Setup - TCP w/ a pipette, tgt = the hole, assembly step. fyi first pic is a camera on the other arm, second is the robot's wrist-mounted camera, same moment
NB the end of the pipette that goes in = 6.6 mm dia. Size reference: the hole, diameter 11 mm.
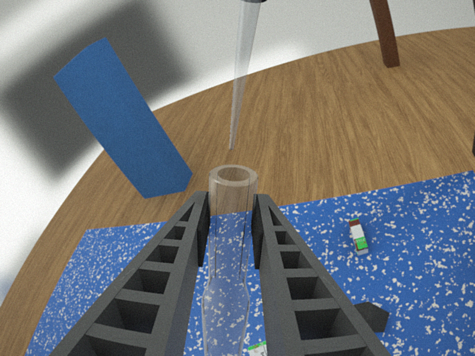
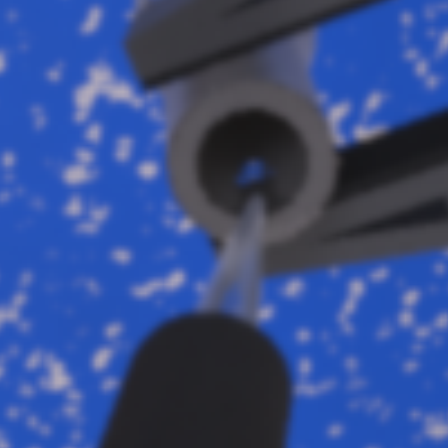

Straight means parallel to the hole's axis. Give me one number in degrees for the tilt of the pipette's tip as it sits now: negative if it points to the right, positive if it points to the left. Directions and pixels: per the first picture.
+3°
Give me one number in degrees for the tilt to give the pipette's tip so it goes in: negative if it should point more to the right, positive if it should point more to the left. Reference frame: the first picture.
-3°
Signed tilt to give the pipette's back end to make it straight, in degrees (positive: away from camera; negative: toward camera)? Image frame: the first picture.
-6°
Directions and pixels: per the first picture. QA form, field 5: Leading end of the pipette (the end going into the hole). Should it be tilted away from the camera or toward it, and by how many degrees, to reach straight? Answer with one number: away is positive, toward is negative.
6°
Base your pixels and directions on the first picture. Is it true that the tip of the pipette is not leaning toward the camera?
No
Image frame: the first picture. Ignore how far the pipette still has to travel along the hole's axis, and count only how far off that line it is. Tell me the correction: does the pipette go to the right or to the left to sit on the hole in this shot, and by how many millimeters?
To the right, 1.4 millimeters
